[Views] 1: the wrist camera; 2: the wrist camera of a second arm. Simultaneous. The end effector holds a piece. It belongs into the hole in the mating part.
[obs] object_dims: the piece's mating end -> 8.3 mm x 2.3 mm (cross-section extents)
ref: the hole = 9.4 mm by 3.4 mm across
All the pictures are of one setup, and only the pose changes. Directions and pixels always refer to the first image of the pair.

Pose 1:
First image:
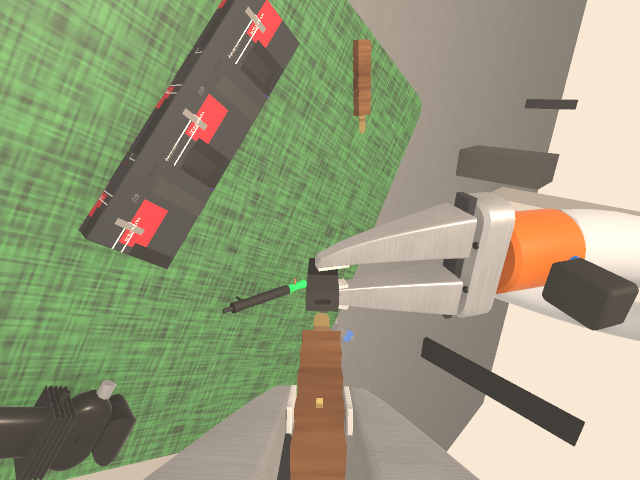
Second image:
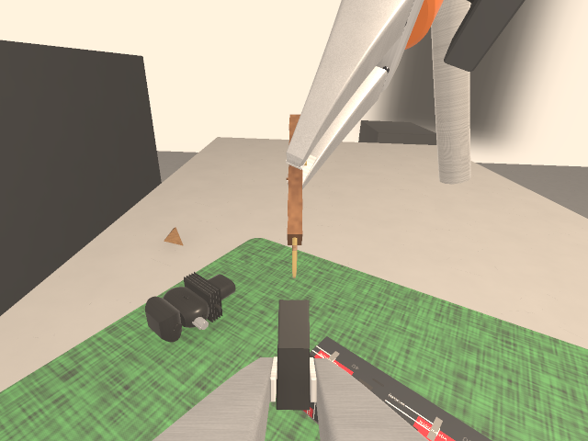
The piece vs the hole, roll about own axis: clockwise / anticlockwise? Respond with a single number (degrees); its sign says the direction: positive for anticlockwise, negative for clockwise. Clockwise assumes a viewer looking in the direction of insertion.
0
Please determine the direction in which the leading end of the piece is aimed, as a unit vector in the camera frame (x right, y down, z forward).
[0.02, -0.42, 0.91]

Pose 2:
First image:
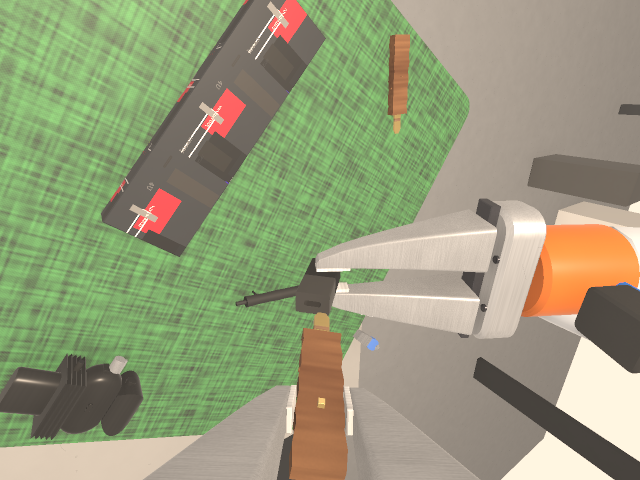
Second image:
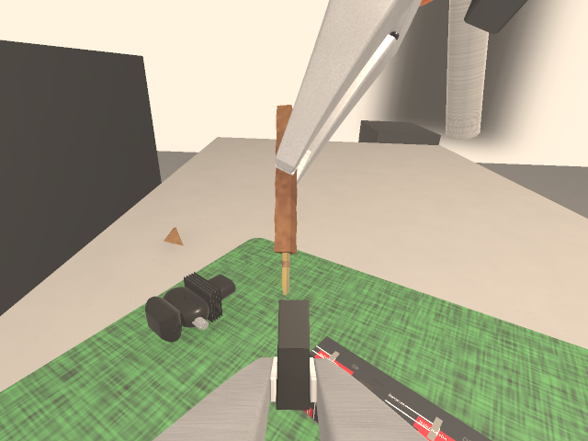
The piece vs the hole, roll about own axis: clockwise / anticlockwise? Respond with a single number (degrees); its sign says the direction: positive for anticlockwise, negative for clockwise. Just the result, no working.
-9
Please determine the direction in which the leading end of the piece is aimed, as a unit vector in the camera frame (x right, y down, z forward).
[0.02, -0.42, 0.91]

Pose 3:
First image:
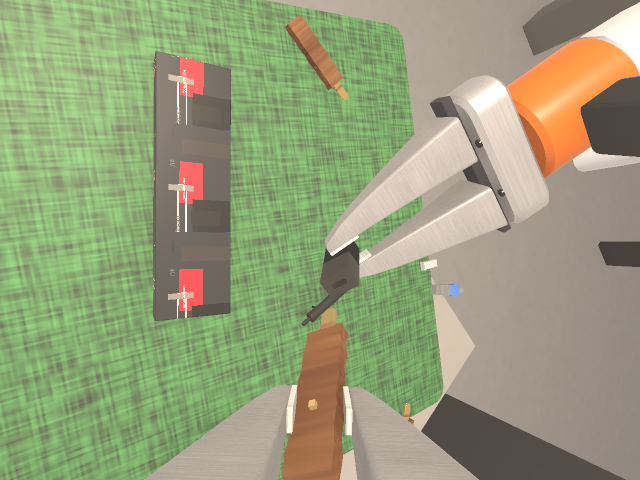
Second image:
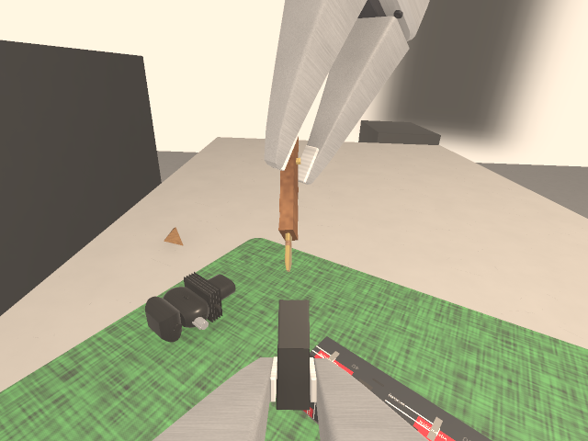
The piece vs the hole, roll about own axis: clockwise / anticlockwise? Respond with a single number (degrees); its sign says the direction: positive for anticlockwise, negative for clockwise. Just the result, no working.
-8
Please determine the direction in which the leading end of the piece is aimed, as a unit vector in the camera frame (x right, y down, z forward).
[0.10, -0.47, 0.88]

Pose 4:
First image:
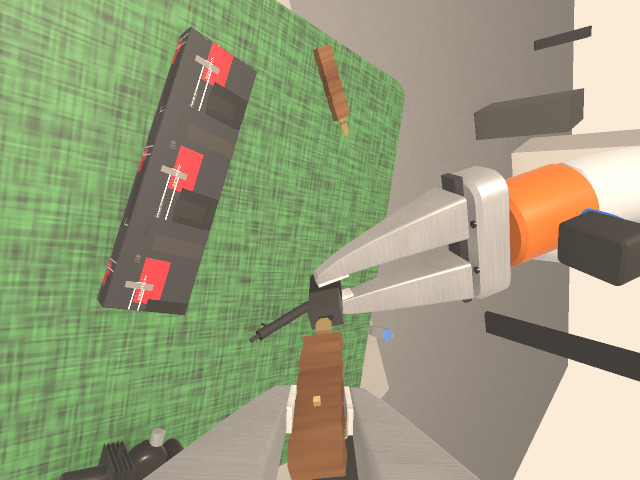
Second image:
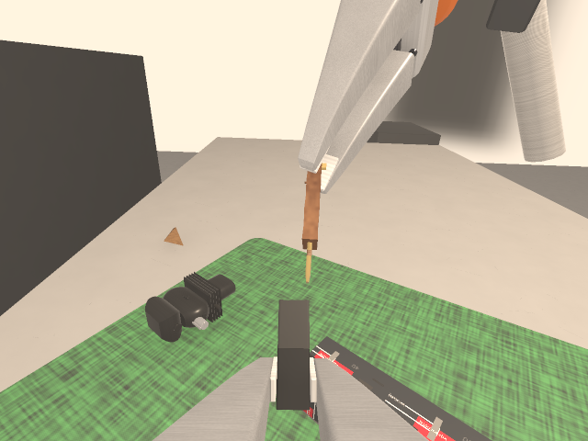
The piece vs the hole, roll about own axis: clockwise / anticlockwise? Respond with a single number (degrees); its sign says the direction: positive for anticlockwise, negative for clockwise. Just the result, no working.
-3
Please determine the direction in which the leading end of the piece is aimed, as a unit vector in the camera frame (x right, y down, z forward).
[0.04, -0.36, 0.93]

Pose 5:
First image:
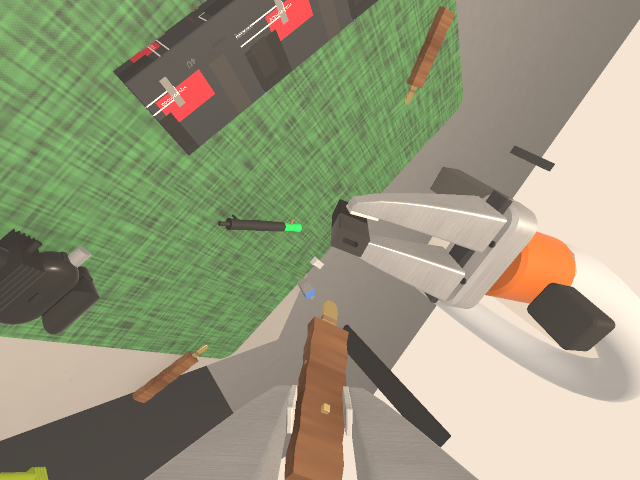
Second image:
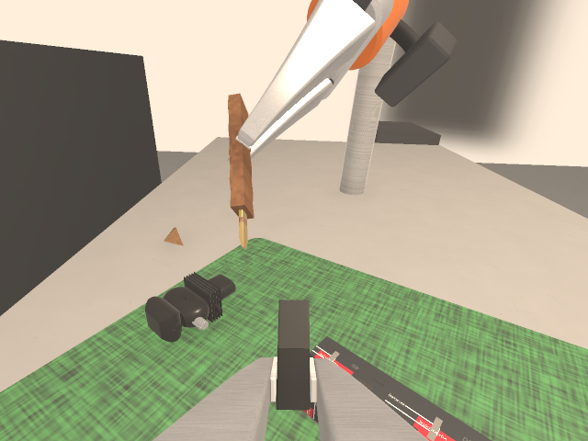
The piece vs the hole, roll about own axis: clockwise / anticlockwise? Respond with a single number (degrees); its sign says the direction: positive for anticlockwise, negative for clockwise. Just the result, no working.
-7
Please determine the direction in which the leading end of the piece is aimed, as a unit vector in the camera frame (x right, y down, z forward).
[0.10, -0.56, 0.83]
